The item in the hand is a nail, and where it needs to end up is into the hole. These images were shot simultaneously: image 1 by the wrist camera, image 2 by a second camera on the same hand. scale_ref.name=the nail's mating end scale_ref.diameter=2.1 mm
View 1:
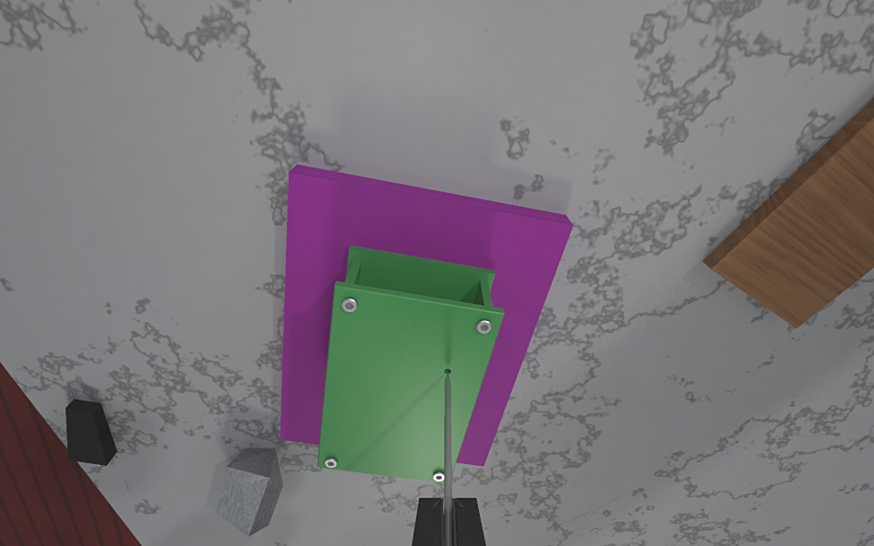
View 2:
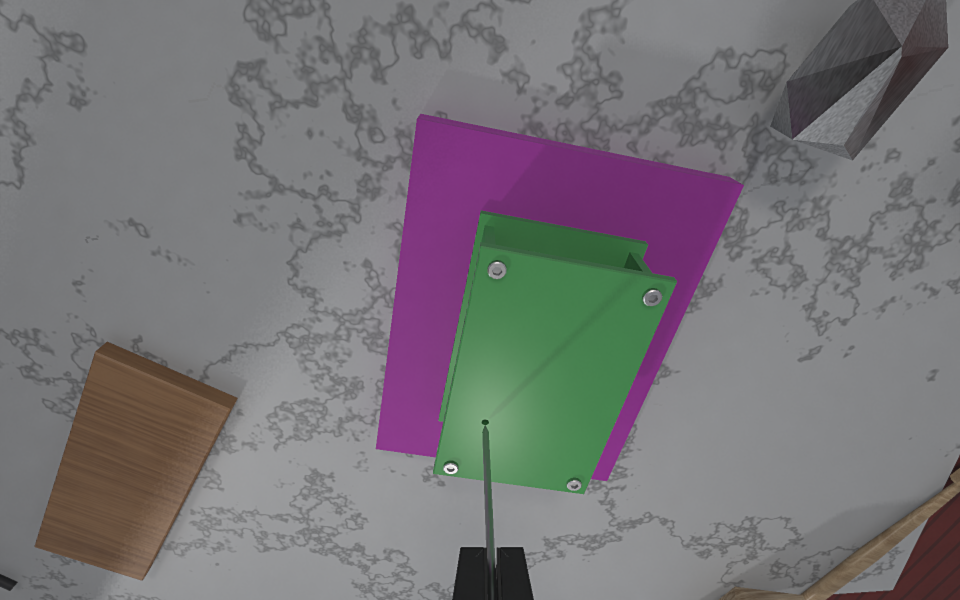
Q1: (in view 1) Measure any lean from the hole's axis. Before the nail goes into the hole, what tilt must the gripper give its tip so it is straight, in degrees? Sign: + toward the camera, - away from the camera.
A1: -3°
